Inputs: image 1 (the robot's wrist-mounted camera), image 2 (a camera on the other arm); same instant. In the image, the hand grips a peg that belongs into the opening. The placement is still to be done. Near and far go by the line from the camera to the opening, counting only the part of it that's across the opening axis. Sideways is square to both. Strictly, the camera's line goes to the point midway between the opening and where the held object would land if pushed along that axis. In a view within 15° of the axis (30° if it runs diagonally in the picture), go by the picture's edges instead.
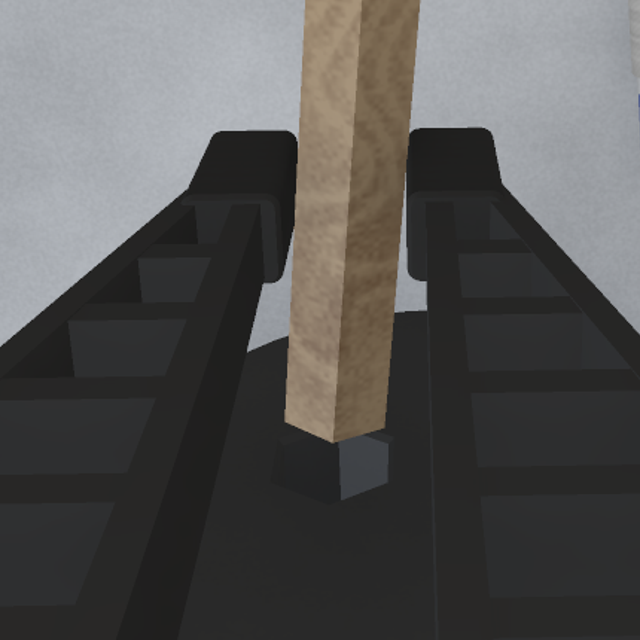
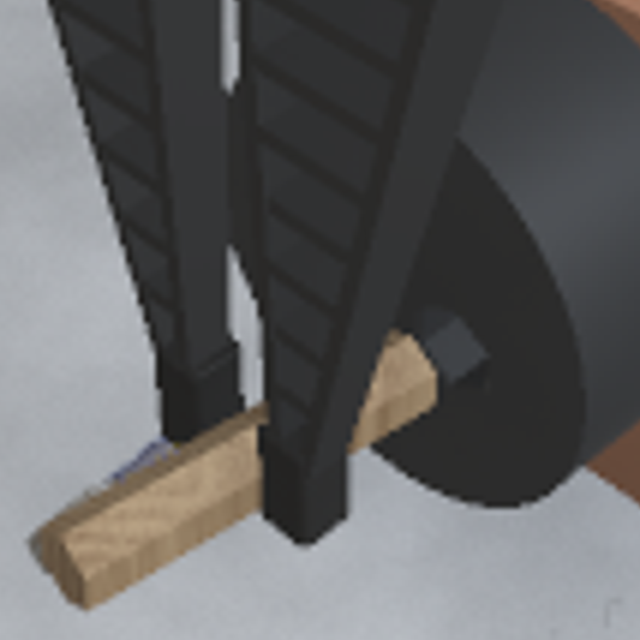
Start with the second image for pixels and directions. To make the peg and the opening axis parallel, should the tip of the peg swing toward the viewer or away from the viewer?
Away
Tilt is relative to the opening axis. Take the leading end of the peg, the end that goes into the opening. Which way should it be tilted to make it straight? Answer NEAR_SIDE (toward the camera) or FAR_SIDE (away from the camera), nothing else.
FAR_SIDE
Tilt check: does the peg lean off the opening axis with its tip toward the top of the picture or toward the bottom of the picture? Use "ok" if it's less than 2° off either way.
Down
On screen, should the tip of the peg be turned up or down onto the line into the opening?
up
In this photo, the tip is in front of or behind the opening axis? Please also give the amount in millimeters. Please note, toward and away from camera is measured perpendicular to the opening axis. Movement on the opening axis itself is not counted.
In front, 0.8 mm
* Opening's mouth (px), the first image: (333, 459)
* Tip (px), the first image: (336, 407)
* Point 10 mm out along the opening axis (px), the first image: (331, 391)
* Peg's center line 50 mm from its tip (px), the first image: (362, 21)
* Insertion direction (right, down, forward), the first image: [0.01, 0.95, 0.32]
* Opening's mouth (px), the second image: (451, 349)
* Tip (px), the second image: (410, 367)
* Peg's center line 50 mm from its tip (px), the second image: (149, 519)
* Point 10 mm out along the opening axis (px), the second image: (407, 381)
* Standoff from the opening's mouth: 8.7 mm
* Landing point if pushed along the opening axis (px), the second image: (448, 340)
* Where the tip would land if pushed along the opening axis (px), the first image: (338, 466)
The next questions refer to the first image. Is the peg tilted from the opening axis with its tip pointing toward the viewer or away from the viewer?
Away
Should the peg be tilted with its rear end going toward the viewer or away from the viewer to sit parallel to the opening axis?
Away
